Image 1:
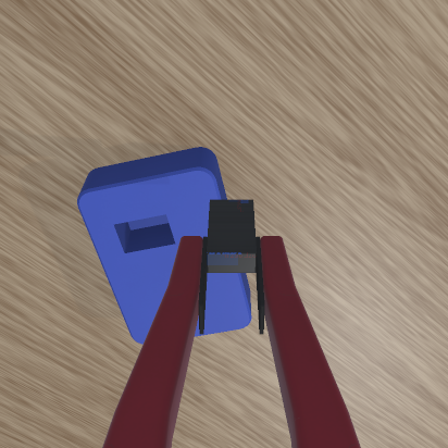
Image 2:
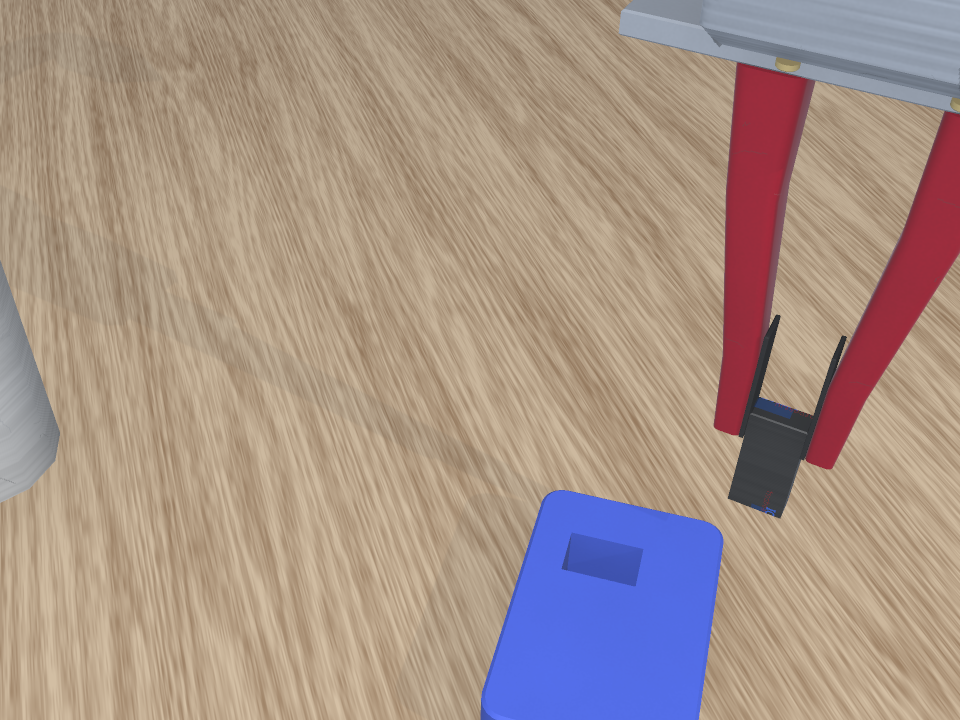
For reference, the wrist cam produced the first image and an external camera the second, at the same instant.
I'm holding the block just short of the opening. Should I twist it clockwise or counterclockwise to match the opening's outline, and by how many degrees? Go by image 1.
Counterclockwise, 12 degrees.
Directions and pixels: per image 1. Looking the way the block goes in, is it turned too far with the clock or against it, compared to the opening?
With it
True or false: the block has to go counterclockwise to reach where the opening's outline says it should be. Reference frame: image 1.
True.
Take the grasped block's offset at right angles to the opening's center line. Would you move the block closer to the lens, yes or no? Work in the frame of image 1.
No
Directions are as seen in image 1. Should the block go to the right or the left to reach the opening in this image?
The left
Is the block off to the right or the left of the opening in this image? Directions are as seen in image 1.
The right
